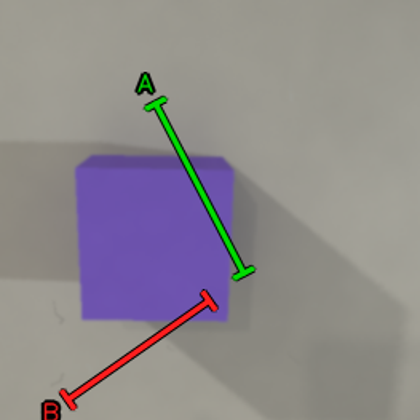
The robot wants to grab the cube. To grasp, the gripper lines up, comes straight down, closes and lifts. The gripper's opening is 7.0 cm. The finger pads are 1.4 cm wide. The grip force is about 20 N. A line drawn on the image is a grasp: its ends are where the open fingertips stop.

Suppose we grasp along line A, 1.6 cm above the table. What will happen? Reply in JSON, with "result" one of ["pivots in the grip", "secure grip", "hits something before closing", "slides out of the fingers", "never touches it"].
{"result": "hits something before closing"}
